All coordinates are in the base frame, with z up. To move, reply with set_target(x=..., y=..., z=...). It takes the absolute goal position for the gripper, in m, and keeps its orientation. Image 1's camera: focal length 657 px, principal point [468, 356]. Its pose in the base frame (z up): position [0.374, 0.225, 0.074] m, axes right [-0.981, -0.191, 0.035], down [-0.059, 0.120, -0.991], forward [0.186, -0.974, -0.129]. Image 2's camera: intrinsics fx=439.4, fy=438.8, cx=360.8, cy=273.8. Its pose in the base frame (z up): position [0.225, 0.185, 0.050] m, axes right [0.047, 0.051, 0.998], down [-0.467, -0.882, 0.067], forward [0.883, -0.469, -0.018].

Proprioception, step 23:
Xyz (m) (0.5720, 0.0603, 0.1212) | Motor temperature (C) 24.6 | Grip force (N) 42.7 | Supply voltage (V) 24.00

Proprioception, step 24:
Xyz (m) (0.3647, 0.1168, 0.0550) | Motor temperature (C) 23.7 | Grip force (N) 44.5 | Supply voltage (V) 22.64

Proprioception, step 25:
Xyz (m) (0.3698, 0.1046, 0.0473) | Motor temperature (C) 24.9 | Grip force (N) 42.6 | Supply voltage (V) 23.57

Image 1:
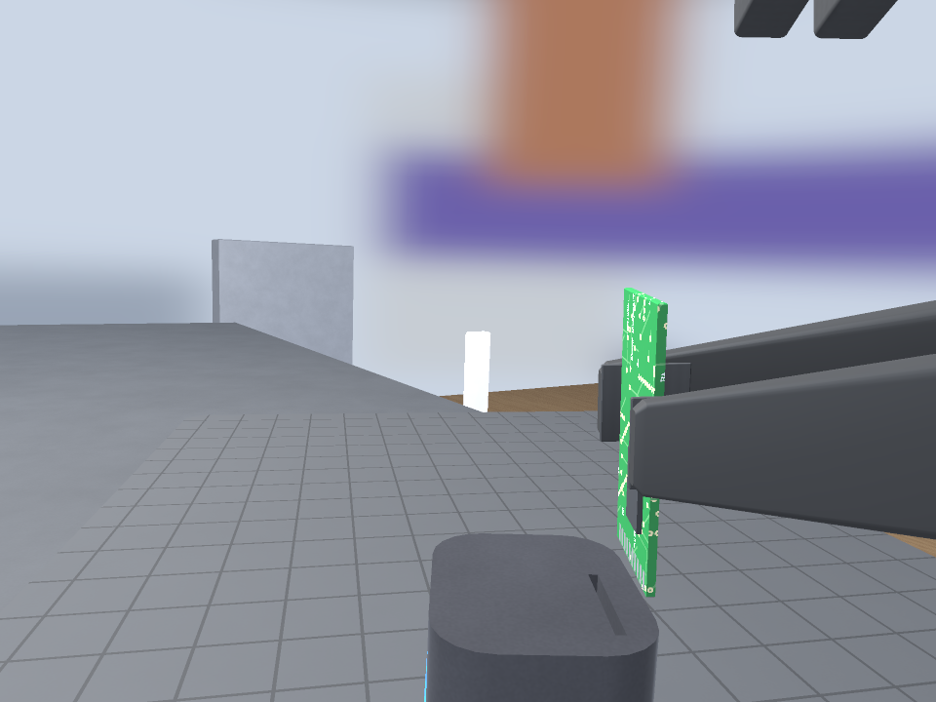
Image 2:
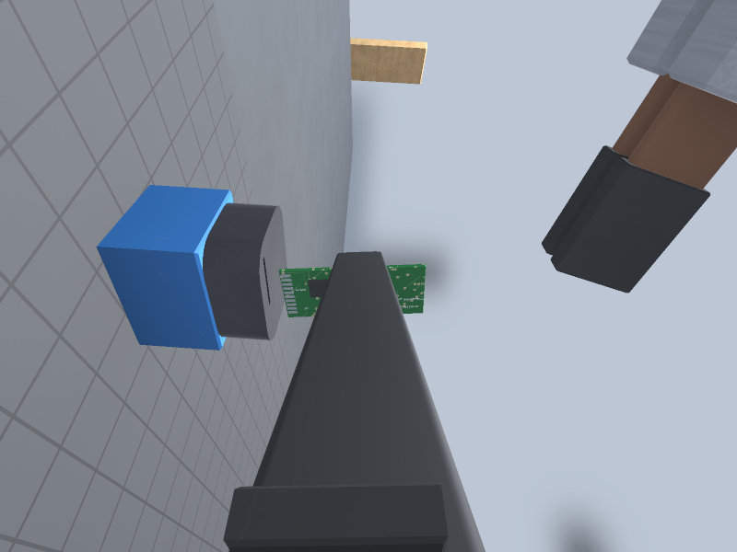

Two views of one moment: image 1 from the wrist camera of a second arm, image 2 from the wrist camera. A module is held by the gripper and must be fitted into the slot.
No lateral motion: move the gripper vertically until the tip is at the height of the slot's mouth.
set_target(x=0.3698, y=0.1046, z=0.0399)

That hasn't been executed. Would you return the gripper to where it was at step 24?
set_target(x=0.3647, y=0.1168, z=0.0550)
